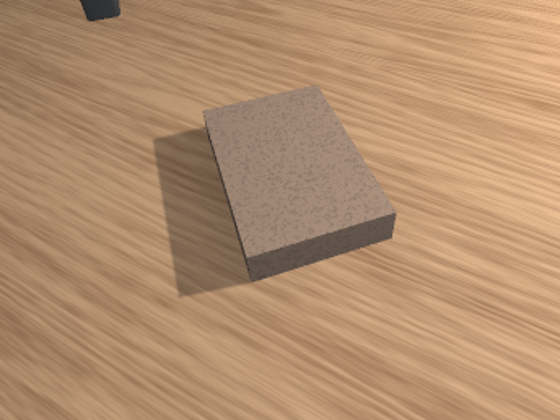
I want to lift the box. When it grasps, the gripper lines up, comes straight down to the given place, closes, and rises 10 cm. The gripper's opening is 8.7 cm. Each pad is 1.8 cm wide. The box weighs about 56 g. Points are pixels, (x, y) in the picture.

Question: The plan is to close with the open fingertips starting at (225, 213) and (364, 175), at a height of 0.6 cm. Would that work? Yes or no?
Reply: Yes
